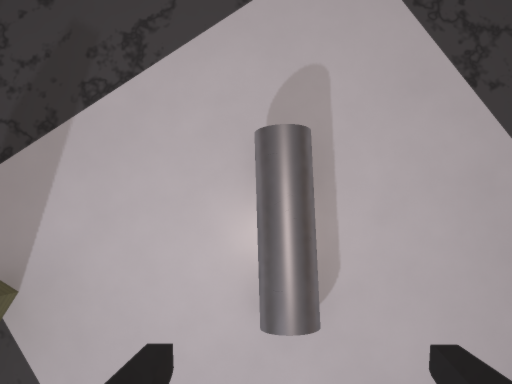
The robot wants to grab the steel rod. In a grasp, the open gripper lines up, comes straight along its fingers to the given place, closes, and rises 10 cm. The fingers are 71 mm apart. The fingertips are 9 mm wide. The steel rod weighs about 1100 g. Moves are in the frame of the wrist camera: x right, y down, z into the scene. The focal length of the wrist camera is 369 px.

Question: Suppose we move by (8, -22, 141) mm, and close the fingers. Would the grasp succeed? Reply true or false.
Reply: true
